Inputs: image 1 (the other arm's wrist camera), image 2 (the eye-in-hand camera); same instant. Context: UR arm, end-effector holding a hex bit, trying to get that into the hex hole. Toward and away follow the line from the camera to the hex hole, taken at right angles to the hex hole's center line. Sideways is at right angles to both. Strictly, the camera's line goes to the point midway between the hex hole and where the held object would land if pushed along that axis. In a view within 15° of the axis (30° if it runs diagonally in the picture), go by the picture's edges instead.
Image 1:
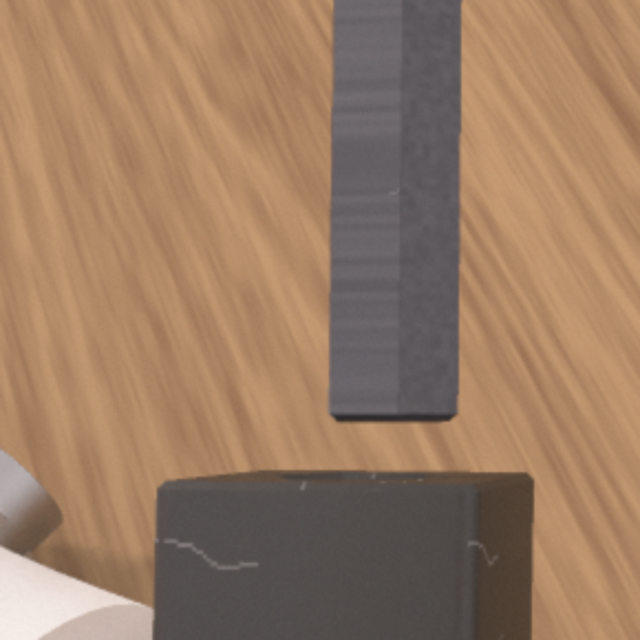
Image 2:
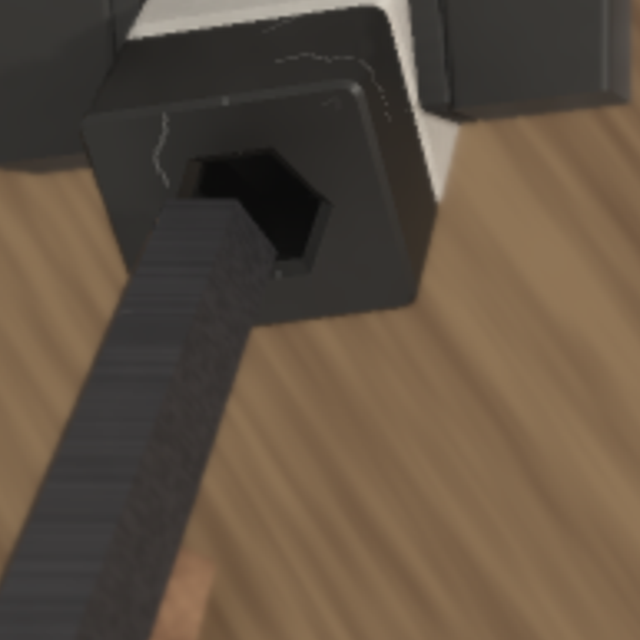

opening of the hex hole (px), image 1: (360, 476)
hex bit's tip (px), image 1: (392, 422)
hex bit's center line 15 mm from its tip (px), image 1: (395, 145)
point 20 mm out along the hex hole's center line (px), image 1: (369, 107)
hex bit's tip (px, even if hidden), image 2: (209, 246)
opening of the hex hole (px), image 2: (250, 217)
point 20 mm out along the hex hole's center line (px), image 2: (170, 424)
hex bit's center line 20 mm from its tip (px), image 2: (128, 463)
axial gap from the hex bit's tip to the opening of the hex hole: 2.9 mm
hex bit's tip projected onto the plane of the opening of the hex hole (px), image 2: (220, 219)
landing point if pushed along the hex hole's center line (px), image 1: (391, 476)
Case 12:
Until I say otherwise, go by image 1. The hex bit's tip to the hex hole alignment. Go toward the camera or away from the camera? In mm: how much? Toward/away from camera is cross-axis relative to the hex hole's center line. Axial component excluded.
0.6 mm away
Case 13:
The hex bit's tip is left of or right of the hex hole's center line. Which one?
right
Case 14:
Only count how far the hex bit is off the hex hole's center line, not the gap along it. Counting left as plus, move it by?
1.6 mm
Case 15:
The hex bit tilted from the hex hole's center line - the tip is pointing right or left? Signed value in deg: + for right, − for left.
+1
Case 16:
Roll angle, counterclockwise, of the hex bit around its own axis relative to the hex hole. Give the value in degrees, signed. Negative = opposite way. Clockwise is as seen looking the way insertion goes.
-10
